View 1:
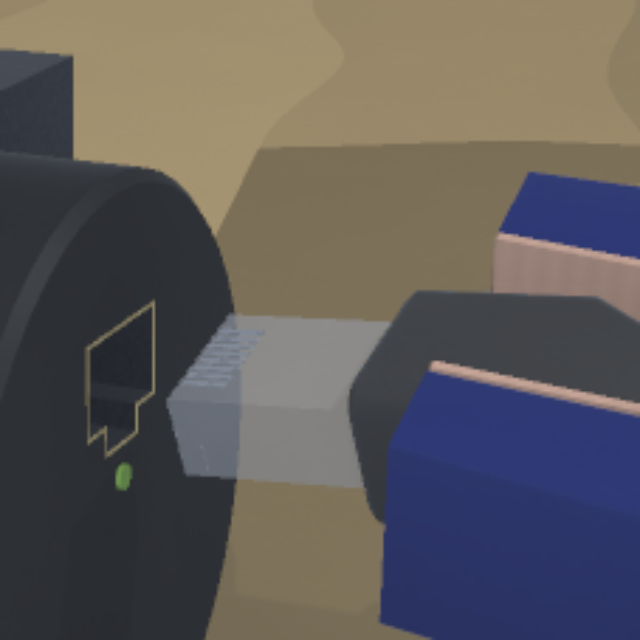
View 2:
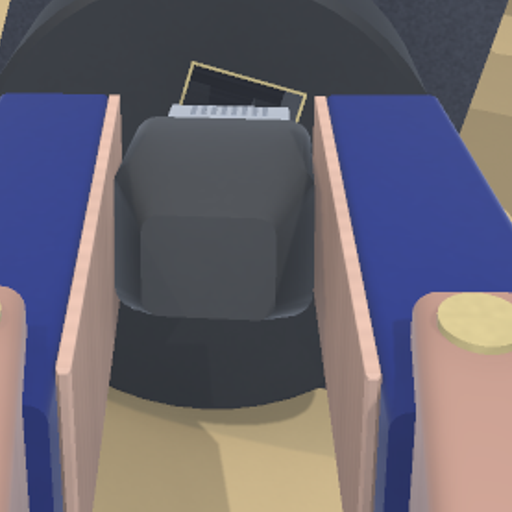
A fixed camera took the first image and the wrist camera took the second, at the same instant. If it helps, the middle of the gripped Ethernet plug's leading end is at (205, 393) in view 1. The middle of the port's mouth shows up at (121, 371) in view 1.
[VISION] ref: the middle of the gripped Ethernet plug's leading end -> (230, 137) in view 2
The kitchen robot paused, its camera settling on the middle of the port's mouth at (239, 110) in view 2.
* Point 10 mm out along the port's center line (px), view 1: (245, 389)
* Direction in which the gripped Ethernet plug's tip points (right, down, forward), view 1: [-0.86, -0.04, 0.51]
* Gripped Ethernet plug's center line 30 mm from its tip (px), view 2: (212, 243)
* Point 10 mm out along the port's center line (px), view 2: (238, 146)
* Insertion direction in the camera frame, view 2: [0.08, -0.24, 0.97]
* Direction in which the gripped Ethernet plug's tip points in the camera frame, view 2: [0.11, -0.12, 0.99]
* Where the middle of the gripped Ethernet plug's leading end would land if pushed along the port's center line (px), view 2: (231, 112)
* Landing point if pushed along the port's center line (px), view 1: (117, 380)
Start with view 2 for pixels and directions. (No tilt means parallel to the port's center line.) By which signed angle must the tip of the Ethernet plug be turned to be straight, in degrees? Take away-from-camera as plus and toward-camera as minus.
-6.8°
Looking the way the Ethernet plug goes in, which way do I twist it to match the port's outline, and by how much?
Clockwise, 16.0°
